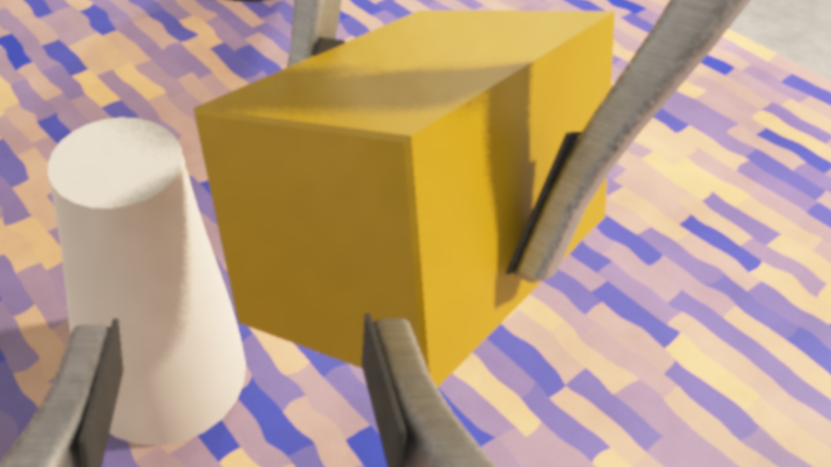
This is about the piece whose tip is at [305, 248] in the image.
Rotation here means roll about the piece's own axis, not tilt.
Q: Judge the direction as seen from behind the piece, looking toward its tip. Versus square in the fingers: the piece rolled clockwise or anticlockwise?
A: clockwise
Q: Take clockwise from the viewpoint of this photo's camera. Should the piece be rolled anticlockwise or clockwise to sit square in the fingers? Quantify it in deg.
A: clockwise, 16 degrees
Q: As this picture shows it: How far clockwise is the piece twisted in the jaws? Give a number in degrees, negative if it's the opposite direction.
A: -16
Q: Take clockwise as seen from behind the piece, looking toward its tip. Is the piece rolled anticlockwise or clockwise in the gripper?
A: clockwise
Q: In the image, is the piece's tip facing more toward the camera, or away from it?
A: toward
